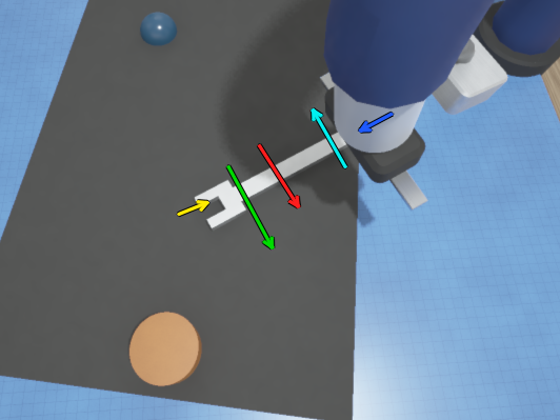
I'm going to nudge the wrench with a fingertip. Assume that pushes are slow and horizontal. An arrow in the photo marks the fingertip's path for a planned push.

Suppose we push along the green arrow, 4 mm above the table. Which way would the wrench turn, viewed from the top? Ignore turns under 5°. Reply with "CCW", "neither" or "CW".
CCW

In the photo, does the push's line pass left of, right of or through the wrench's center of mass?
Left of it

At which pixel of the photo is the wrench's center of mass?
[280, 173]

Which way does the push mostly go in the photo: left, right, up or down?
down

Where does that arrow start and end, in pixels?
From [228, 166] to [272, 247]
